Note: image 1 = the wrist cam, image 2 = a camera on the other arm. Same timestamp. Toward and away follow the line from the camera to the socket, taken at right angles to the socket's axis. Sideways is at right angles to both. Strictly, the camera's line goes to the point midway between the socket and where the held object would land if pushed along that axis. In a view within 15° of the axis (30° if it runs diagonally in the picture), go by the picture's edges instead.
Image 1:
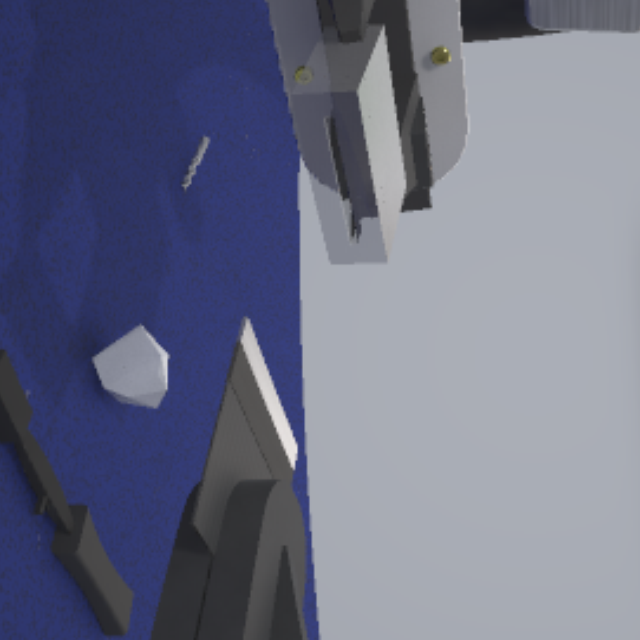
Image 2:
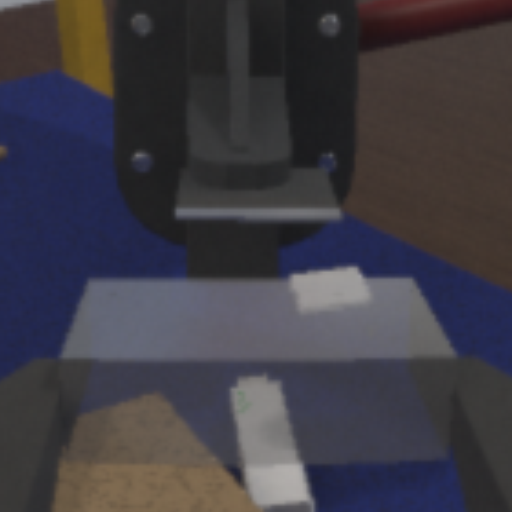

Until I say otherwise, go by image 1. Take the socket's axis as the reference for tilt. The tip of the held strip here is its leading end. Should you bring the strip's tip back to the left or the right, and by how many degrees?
The right, 3°

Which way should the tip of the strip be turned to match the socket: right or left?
Right

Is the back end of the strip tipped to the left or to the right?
right

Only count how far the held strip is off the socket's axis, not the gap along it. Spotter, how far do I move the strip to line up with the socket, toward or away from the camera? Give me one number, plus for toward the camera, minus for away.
-2.5 mm

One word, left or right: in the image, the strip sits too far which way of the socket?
left
